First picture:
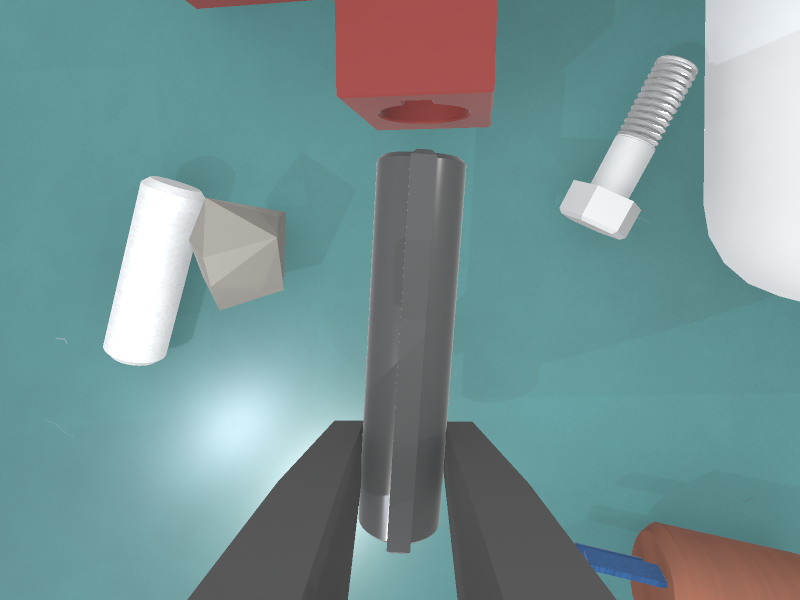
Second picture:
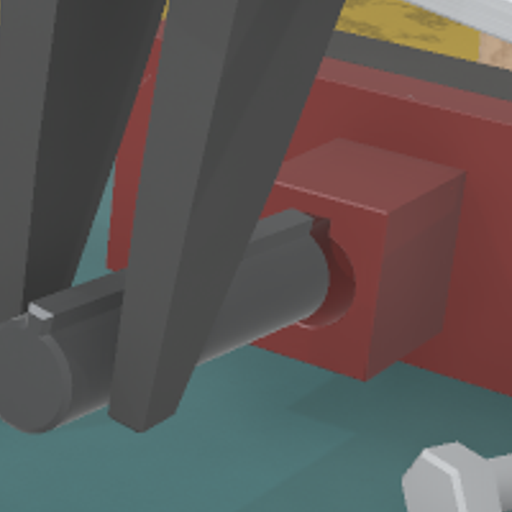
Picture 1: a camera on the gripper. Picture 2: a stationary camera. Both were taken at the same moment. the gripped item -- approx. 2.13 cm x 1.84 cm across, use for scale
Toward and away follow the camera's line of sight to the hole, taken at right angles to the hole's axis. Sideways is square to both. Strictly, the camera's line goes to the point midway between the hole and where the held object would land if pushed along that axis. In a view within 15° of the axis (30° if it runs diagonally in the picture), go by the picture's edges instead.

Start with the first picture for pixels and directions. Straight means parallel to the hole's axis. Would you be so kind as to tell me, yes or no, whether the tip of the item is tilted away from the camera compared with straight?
Yes
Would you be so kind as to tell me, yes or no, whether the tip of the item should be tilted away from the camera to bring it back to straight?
No
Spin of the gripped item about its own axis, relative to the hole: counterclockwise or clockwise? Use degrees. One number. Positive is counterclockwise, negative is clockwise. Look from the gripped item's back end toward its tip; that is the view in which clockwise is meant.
-9
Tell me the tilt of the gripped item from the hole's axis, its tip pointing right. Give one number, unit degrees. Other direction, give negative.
3
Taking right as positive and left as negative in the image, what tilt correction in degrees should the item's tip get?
-3°
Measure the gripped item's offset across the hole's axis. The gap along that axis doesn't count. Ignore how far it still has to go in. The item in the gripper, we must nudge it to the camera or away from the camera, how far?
Away from the camera, 4.2 mm.
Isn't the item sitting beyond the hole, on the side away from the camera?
No
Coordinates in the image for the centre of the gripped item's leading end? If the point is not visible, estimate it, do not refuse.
[421, 158]
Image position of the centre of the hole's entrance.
[424, 114]
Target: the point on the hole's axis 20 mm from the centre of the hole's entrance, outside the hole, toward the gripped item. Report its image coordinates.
[423, 211]
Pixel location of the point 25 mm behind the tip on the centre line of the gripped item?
[414, 279]
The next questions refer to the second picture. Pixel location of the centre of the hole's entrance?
[309, 278]
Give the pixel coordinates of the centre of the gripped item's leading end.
[288, 271]
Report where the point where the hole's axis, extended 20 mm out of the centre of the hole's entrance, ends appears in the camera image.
[257, 307]
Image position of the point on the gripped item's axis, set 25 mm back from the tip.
[214, 300]
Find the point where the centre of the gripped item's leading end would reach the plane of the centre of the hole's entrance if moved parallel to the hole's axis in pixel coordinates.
[312, 258]
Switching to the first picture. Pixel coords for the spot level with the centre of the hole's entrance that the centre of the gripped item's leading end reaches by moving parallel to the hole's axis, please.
[422, 110]
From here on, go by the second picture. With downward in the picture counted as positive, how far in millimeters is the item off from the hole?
-3.1 mm
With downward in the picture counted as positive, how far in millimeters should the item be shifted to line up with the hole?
+3.1 mm
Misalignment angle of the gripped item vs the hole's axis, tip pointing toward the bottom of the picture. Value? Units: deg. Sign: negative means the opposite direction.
4
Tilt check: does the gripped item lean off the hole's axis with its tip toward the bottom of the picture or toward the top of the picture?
Down
